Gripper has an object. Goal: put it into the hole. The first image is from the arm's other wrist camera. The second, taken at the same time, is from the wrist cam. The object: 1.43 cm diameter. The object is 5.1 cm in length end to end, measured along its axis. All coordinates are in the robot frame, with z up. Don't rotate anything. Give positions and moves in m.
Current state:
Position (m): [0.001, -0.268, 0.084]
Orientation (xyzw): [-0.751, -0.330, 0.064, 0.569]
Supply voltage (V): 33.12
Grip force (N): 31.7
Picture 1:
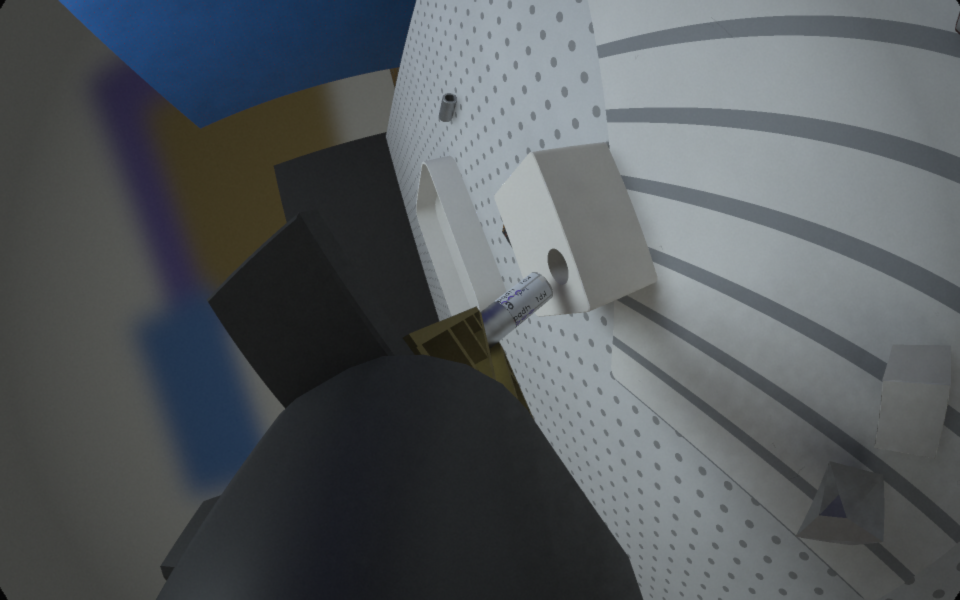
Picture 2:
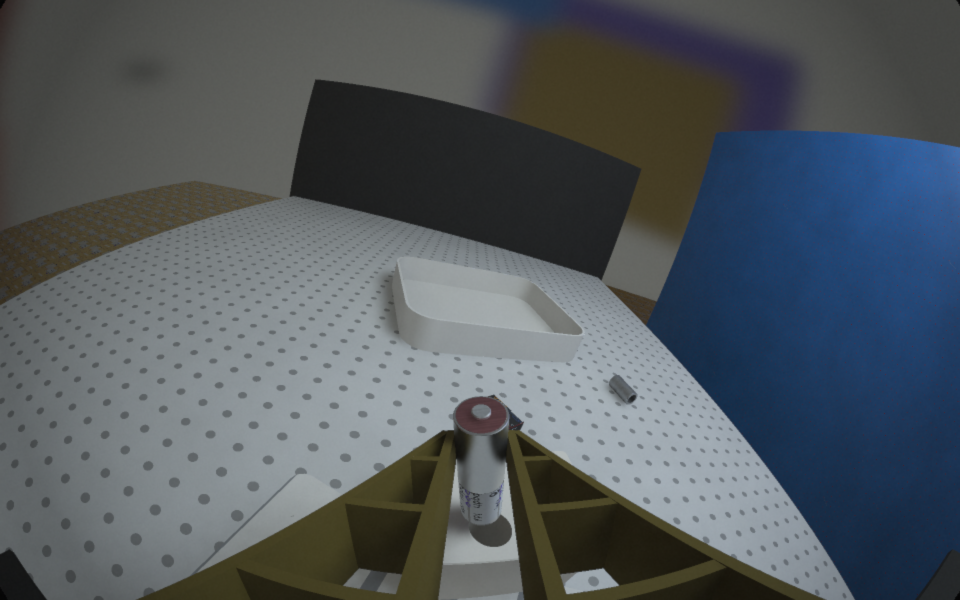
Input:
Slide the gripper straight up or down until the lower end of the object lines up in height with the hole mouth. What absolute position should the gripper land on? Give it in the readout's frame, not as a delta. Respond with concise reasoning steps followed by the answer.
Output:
Now at [0.001, -0.268, 0.084]
Move by [0.000, 0.000, -0.008]
x: 0.001 + 0.000 = 0.001
y: -0.268 + 0.000 = -0.268
z: 0.084 - 0.008 = 0.076
=> [0.001, -0.268, 0.076]
